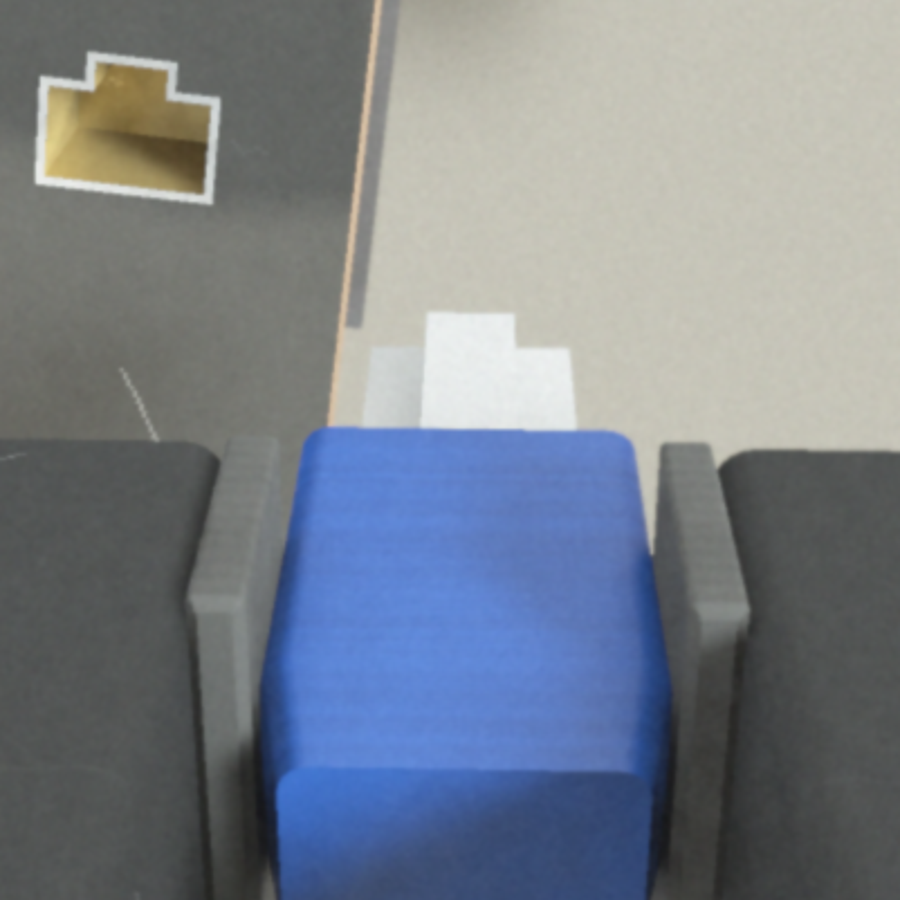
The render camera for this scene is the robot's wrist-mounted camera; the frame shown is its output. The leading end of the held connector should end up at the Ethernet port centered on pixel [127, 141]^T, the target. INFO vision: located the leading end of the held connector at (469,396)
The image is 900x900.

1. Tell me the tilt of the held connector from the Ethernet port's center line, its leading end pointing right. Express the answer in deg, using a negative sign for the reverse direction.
+1
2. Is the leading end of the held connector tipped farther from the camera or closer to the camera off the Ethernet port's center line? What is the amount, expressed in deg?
closer, 4°
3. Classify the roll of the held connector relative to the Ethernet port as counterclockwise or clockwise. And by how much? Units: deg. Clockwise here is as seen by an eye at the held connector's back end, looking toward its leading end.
counterclockwise, 7°
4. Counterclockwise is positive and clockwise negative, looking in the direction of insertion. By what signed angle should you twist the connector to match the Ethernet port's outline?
-7°
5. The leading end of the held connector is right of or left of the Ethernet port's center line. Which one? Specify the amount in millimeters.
right, 25.5 mm
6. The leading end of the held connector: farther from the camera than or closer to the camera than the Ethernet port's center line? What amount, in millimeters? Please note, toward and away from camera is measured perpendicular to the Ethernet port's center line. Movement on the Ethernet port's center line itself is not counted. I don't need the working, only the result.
farther, 1.7 mm
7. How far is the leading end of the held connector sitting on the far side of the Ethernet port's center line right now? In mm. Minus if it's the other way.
+1.7
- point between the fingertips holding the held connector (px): (466,651)
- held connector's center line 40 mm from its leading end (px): (463,831)
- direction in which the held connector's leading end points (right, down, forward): [0.02, -0.45, 0.89]
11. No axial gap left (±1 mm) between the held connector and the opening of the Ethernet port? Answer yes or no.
no
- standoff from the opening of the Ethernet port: 31.2 mm
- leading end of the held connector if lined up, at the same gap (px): (50,276)
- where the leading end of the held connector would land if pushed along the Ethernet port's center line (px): (459,239)
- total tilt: 5°
